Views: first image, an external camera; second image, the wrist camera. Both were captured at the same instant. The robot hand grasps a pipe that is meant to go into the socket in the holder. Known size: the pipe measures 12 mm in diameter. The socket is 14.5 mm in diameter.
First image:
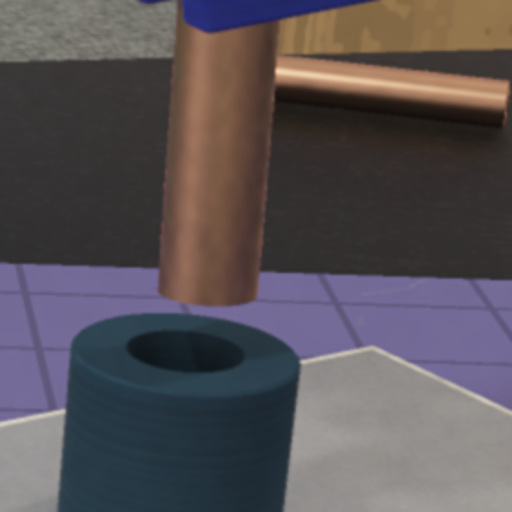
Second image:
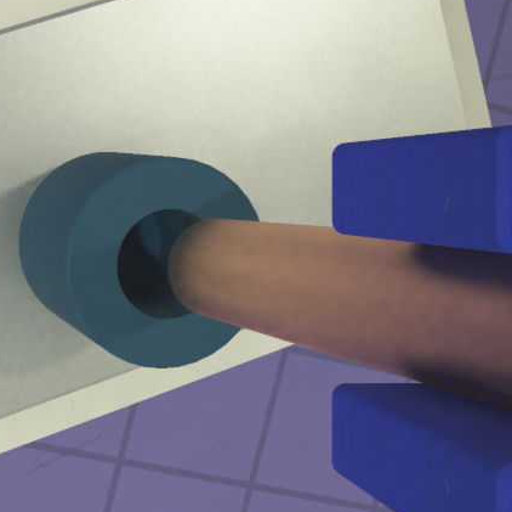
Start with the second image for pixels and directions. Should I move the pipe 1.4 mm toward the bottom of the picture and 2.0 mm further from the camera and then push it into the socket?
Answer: Not yet. That move goes the wrong way. Swing the pipe's back end 4° toward the bottom of the picture, pivoting on its tip. Move the pipe 1.4 mm toward the bottom of the picture and 2.0 mm nearer to the camera. Then slide it straight in.
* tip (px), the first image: (207,292)
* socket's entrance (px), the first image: (185,351)
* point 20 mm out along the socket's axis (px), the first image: (201,194)
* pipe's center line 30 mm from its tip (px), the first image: (225,47)
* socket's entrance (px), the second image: (169,264)
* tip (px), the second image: (213,267)
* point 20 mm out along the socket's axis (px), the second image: (252,294)
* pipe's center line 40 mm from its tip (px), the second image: (475,316)
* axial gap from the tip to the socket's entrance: 7.2 mm
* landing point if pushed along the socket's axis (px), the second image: (186,258)
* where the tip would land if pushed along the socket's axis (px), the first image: (201,348)

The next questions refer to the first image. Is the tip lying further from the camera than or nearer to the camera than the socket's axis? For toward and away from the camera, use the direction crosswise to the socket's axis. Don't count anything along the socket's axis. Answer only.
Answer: further

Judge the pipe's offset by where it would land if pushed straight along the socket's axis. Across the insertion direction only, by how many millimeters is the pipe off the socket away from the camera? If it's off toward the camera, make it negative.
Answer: +1.6 mm
